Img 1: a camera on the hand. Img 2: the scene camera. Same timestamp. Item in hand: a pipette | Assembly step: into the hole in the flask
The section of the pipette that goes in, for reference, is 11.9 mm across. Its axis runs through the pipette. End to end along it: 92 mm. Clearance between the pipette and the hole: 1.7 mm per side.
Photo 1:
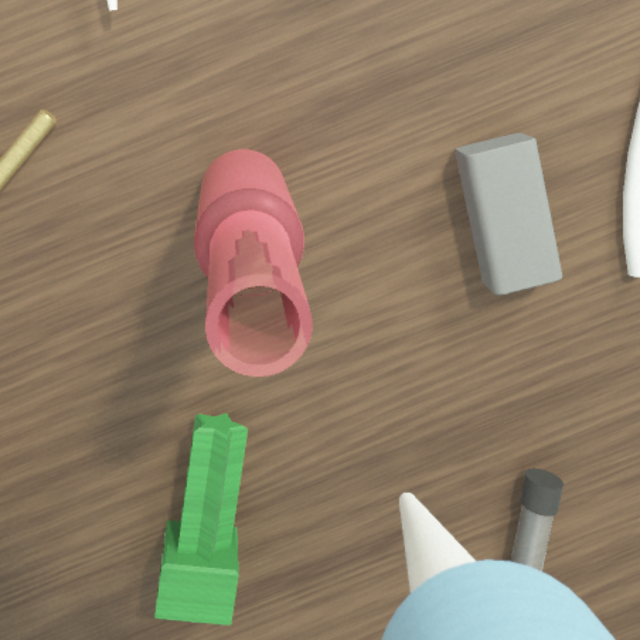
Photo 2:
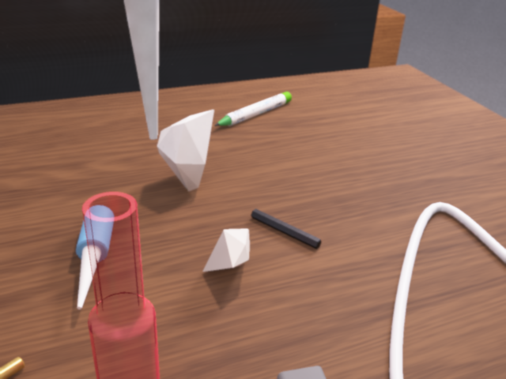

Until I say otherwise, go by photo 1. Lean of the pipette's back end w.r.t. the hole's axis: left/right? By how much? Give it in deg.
0 degrees
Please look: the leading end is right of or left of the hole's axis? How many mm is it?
right, 16 mm
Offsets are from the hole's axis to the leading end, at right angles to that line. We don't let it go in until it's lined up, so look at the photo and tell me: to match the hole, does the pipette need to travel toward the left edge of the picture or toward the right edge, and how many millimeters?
Toward the left edge, 16 mm
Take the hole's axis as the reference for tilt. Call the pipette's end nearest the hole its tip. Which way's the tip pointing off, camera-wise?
Away from the camera.
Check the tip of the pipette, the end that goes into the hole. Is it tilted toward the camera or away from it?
Away from it
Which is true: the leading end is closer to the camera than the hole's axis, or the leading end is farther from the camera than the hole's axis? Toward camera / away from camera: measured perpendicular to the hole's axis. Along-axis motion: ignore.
farther
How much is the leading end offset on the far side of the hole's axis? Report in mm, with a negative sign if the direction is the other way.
+18
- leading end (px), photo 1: (407, 501)
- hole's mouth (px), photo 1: (259, 325)
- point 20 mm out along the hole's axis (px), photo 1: (264, 371)
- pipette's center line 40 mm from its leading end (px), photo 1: (466, 626)
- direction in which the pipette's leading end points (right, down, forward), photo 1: [0.03, 0.15, 0.99]
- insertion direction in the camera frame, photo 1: [-0.05, -0.13, 0.99]
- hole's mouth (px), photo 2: (109, 206)
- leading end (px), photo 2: (153, 138)
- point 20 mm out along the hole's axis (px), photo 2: (104, 159)
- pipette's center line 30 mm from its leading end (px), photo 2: (145, 41)
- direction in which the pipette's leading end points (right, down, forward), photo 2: [0.03, 0.96, 0.28]
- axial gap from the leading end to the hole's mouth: 36 mm
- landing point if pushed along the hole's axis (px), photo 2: (158, 229)
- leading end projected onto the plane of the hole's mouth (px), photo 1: (364, 390)
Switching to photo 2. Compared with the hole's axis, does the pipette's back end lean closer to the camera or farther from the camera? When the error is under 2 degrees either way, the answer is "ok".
farther
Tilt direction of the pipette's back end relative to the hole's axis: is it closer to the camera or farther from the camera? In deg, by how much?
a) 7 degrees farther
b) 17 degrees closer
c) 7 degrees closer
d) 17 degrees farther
d
